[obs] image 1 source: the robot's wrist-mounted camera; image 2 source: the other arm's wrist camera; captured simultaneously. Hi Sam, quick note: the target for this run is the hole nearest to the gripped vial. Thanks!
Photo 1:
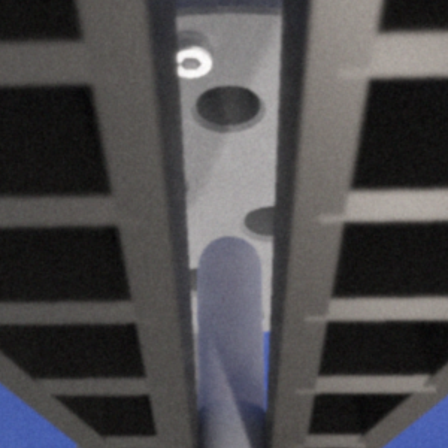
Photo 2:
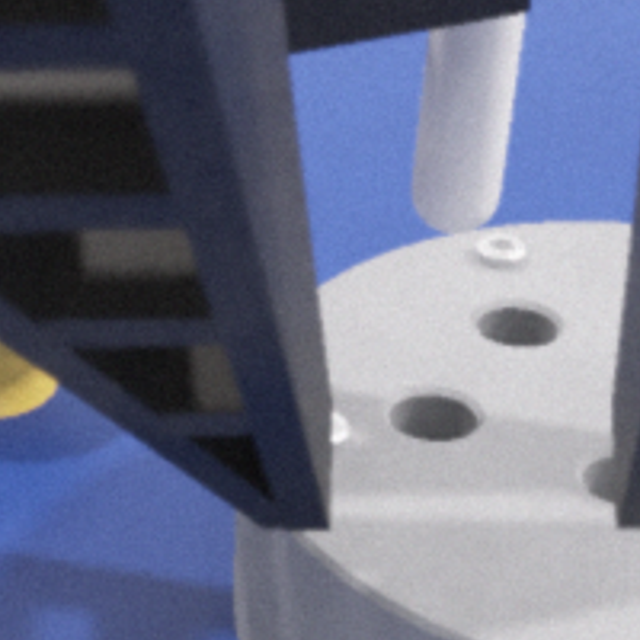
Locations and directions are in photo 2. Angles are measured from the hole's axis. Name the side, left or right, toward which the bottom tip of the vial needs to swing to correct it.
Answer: right
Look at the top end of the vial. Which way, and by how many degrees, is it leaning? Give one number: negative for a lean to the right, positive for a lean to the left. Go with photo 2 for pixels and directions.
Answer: -2°
